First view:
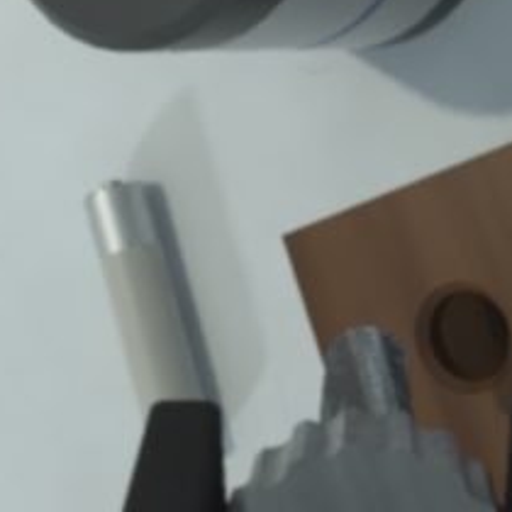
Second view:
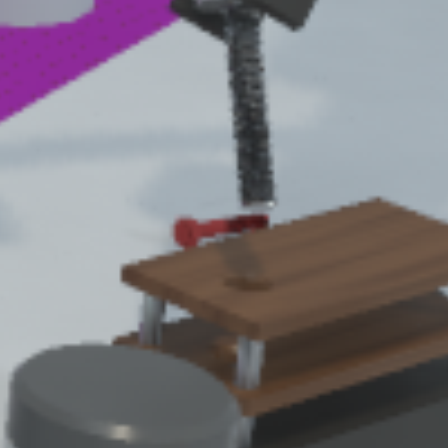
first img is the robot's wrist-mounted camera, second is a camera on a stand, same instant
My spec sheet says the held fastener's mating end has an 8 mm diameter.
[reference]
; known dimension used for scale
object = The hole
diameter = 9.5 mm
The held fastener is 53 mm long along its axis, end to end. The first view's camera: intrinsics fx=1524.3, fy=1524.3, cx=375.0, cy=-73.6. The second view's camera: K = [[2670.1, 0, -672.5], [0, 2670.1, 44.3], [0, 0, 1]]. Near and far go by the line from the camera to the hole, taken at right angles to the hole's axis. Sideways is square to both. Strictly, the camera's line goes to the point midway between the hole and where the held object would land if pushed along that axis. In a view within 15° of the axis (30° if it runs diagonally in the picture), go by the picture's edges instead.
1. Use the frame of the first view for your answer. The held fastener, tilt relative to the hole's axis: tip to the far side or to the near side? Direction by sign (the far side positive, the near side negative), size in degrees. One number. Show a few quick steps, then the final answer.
Tip at (366, 366)
30 mm back along its center line: (366, 474)
If it were straight, that would be at (173, 439)
The difference has a component of 140.0 px to the near side
At about 10.84 px/mm, that's 140.0 / 10.84 = 12.9 mm
Its back end leans asin(12.9 / 30) = 25° that way, so its tip points to the far side
Final answer: +25

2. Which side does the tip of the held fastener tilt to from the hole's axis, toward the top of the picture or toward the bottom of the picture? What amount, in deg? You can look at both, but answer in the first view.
up, 14°

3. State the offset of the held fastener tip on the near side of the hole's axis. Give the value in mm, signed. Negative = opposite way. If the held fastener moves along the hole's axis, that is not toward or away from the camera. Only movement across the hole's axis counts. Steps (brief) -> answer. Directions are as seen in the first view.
The first view: tip at (366, 366), hole at (464, 337)
The second view: tip at (258, 206), hole at (245, 281)
Let g be the gap along the axis, d the offset away from the first view's camera, and s the offset downward in the first view
s ≈ -0.9 mm
In the first view it looks 9.6 mm out along the axis: 0.47 g + 0.88 d + 0.01 s = 9.6
In the second view it looks 16.4 mm out along the axis: 0.93 g - 0.21 d + 0.29 s = 16.4
Solving: g = 18.2 mm, d = 1.2 mm
Final answer: -1.2
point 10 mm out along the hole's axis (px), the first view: (420, 355)
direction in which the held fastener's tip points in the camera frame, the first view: [-0.01, 0.02, 1.00]
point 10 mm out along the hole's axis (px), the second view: (251, 239)
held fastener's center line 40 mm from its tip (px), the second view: (242, 26)
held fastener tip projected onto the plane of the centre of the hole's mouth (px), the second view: (247, 284)
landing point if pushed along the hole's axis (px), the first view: (451, 333)
